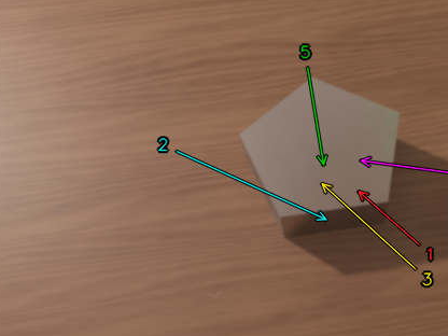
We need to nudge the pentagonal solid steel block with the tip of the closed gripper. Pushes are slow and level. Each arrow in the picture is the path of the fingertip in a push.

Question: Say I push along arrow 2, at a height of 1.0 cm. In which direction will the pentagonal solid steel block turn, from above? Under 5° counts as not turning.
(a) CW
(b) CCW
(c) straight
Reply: b
